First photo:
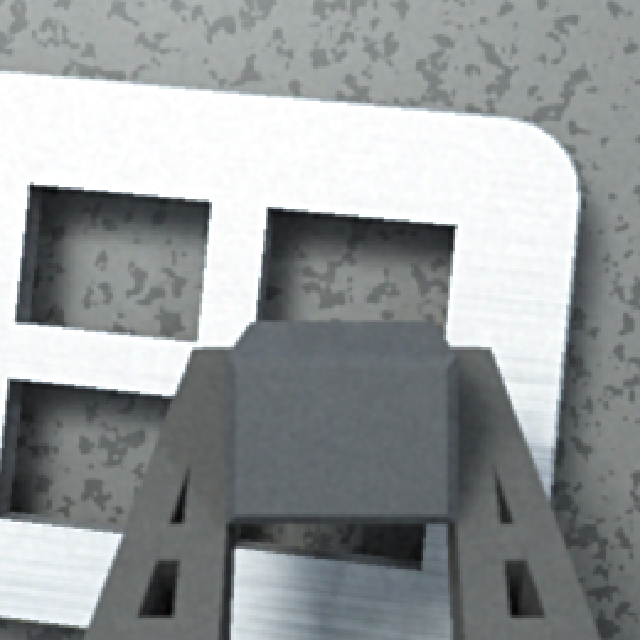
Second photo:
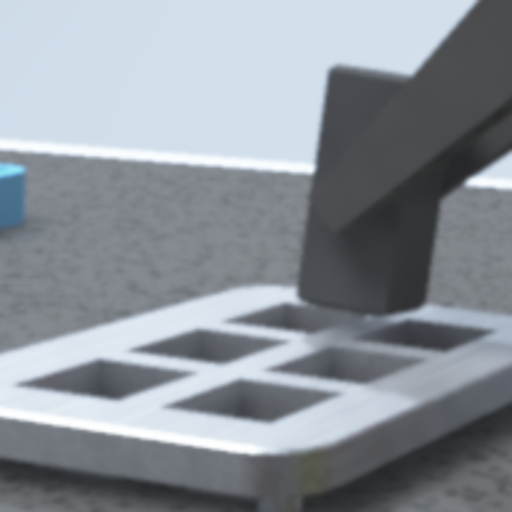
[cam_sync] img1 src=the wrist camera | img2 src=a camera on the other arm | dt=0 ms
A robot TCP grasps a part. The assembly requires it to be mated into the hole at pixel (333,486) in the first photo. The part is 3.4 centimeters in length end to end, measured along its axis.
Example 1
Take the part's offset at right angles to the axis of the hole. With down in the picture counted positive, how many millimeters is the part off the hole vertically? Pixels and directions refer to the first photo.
-10.2 mm
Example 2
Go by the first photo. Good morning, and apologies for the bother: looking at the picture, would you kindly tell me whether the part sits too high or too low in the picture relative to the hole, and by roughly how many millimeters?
Too high, by 10.2 mm
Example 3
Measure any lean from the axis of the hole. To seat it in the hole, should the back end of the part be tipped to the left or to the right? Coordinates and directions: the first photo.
left
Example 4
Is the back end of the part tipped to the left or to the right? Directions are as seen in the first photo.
right
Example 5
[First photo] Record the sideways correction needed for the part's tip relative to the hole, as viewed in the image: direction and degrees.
Right, 6°
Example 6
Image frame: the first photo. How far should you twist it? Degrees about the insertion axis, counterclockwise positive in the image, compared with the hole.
-6
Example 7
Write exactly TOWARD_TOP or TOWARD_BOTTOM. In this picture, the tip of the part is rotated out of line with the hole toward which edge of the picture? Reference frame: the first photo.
TOWARD_TOP
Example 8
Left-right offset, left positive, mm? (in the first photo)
-1.1 mm
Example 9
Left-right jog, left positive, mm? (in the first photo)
1.1 mm
